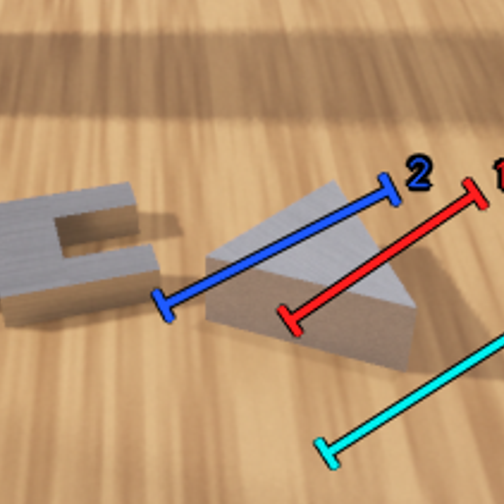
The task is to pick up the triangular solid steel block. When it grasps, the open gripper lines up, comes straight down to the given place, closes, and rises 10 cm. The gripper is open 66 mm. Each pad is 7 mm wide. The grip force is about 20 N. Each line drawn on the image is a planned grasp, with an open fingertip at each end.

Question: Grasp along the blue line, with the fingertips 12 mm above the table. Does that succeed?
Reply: Yes.
